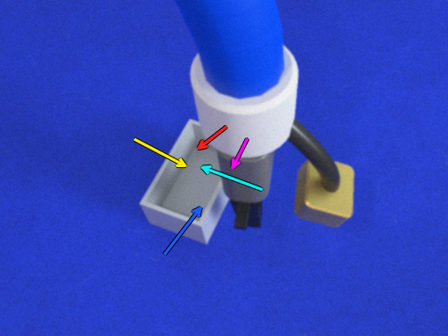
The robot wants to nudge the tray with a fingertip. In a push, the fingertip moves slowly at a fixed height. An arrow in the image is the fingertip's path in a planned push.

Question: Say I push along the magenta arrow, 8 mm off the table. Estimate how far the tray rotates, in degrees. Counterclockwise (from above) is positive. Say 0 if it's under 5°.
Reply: -11

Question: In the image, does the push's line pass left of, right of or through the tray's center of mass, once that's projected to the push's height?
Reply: Right of it

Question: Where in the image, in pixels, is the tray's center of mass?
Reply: (198, 182)

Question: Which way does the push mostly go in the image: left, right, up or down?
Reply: down
